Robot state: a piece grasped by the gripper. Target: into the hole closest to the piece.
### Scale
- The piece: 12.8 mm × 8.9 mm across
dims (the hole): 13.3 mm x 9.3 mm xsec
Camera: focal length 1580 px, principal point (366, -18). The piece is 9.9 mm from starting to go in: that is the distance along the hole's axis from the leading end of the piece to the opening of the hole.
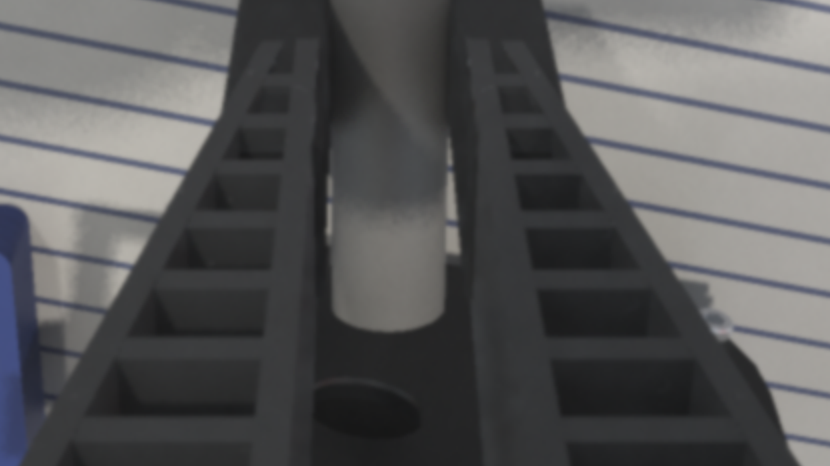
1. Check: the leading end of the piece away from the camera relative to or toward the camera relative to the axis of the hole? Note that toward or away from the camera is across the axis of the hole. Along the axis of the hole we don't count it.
away

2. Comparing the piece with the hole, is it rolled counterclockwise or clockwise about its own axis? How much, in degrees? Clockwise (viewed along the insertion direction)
1° counterclockwise

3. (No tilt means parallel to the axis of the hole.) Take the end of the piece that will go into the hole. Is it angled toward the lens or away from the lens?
Away from the lens

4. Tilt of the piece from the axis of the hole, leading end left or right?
right

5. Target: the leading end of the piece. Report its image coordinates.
(388, 310)

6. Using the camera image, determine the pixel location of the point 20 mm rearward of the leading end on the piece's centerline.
(389, 161)

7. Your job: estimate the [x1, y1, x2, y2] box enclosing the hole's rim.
[306, 379, 420, 436]

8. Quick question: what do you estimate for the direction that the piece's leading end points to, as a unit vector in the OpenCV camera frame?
[0.00, 0.90, 0.44]

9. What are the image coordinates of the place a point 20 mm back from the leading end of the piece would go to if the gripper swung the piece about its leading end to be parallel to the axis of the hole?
(419, 162)

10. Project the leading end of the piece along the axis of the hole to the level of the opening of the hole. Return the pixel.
(373, 379)
